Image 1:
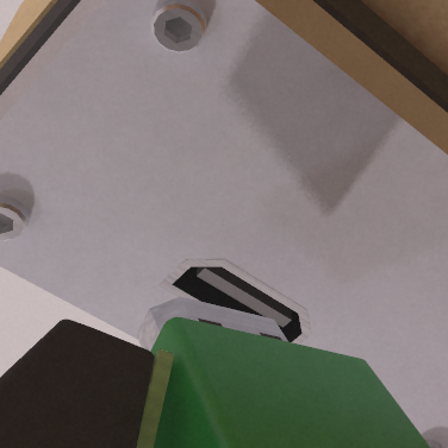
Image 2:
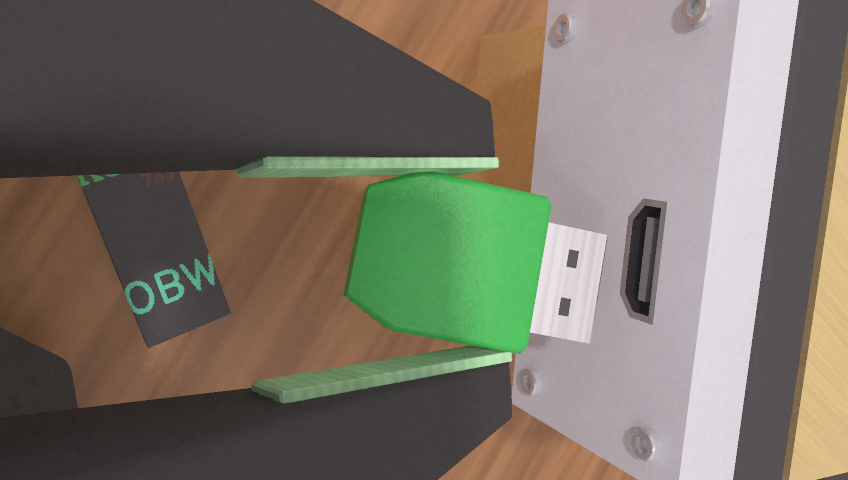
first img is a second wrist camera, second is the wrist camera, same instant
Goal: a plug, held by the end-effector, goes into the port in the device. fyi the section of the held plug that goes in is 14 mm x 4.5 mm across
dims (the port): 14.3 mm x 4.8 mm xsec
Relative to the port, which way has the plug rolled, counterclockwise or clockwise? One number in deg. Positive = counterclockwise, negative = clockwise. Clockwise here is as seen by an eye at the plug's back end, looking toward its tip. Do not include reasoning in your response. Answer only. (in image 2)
10.9

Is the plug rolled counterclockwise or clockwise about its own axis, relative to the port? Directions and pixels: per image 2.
Counterclockwise

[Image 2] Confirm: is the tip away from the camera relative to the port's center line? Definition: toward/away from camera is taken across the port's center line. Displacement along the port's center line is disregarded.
Yes

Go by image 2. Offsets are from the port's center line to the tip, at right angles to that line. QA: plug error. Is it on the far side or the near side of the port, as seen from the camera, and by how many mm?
Far side, 2 mm

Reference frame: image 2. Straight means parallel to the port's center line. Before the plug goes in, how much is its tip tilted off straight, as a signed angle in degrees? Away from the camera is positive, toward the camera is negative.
-18.0°

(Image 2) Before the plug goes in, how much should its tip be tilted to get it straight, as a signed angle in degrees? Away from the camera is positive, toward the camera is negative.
+18.0°

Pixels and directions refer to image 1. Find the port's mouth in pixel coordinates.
(245, 304)

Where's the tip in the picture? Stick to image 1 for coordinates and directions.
(217, 327)

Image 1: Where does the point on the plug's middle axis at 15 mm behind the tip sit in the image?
(273, 431)

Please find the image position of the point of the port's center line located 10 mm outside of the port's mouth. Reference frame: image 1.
(242, 380)

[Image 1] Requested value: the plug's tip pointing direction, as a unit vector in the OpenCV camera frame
[-0.44, -0.39, 0.81]

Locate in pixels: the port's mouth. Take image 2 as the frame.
(641, 259)

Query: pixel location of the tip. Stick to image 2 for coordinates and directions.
(593, 289)

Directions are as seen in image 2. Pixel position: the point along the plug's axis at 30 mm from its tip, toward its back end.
(366, 243)

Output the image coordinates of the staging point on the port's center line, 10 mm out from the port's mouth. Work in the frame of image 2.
(582, 260)

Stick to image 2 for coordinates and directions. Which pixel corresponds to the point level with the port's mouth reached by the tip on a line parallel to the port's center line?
(631, 287)

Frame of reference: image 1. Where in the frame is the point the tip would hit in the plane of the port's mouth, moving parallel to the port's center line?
(220, 278)

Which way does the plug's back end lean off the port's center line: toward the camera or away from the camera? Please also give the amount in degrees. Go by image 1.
Toward, 11.2 degrees

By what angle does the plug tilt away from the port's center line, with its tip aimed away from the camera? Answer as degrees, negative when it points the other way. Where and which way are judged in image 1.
11.2
